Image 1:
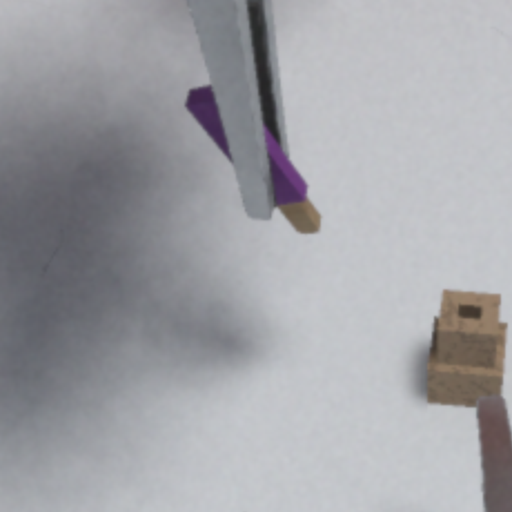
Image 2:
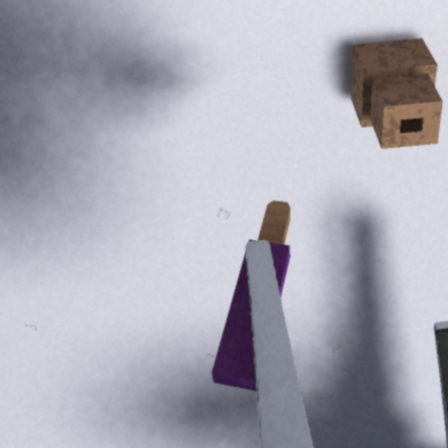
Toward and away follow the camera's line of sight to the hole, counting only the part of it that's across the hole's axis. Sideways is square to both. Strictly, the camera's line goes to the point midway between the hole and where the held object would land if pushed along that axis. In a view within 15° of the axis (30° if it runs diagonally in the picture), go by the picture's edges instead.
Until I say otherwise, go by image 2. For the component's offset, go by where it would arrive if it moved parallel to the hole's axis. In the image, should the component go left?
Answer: No
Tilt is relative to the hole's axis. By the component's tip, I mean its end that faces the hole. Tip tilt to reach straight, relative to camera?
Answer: 5° away from the camera.
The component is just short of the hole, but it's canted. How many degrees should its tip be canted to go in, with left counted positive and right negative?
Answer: +20°
